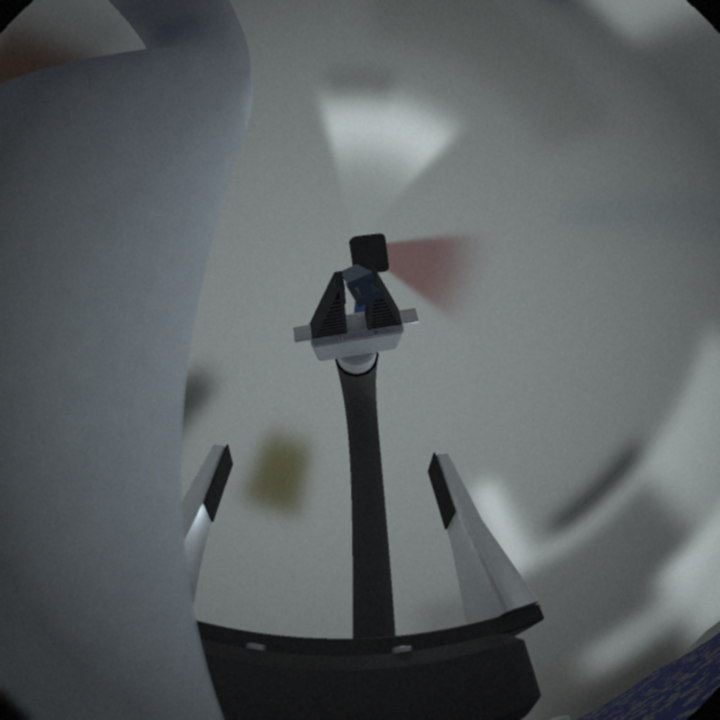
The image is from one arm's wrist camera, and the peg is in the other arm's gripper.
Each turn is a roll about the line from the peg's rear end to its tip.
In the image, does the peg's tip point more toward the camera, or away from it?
toward
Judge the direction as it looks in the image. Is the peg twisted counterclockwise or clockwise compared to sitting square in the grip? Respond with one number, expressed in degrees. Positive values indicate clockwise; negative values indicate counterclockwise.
-16.1
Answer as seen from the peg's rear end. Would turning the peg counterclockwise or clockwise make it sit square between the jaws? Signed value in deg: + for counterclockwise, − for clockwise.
16.1
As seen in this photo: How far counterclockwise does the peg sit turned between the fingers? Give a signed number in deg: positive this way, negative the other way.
16.1
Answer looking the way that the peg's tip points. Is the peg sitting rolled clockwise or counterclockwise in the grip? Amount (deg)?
clockwise, 16.1 degrees
